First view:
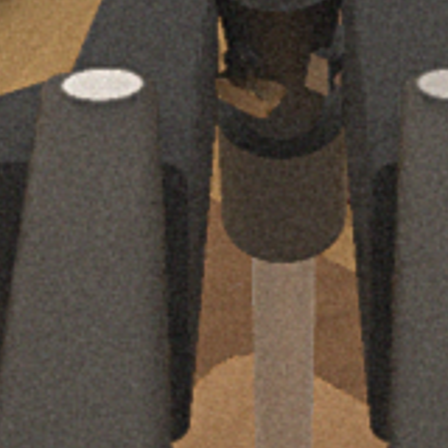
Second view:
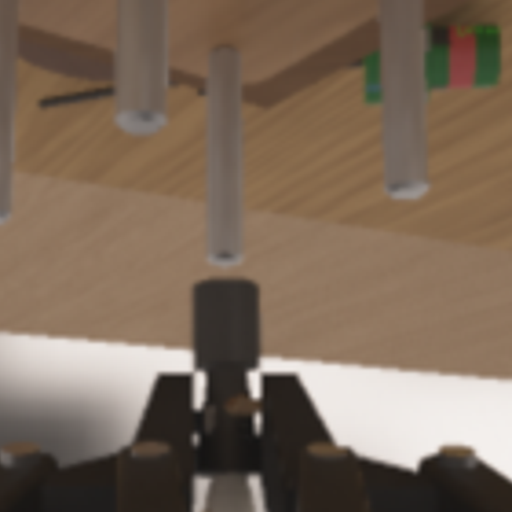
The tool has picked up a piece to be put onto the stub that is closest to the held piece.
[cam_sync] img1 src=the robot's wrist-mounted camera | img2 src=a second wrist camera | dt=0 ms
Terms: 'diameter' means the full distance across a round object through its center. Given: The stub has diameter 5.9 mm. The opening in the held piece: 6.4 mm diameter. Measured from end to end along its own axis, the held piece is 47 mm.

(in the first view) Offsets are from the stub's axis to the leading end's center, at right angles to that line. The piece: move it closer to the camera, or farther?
Farther

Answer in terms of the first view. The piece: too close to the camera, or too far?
Too close
